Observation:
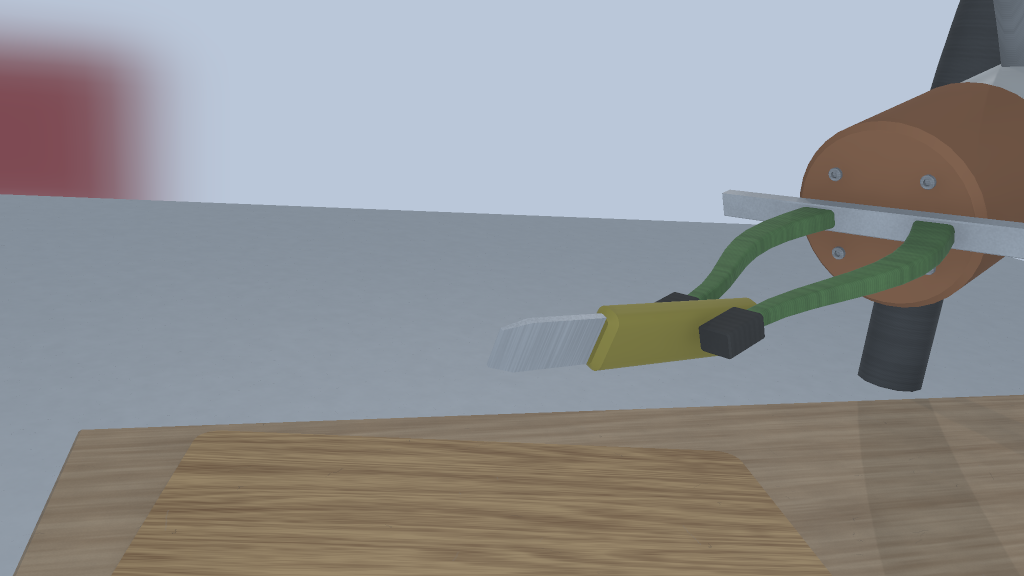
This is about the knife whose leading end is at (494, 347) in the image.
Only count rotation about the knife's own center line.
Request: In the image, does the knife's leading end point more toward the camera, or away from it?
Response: Toward

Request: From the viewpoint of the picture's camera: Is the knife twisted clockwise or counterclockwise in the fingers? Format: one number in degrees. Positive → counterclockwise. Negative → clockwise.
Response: -22

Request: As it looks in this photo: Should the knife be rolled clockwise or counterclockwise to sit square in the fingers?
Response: Counterclockwise
